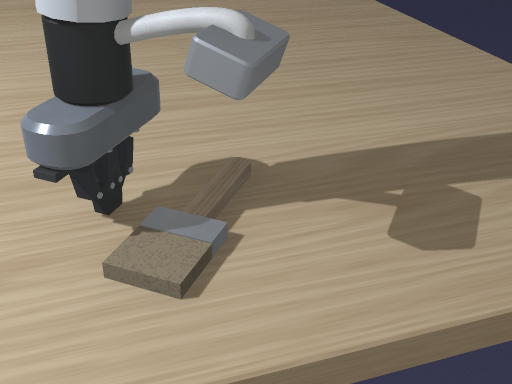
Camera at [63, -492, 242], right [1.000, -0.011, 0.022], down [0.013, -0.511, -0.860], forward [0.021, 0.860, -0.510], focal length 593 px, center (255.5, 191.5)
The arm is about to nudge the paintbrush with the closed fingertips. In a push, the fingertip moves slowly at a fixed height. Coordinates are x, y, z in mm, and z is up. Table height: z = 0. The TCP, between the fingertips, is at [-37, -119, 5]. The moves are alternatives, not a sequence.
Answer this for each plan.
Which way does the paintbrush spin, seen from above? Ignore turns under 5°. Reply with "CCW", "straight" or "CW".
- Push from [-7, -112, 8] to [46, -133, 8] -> CW
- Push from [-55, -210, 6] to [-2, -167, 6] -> CCW
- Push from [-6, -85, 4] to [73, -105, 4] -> CW
